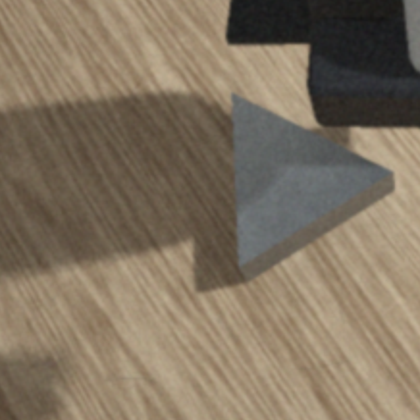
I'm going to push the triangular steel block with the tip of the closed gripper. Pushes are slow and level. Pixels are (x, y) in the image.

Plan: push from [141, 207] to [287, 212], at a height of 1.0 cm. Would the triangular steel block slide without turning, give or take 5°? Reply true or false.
false
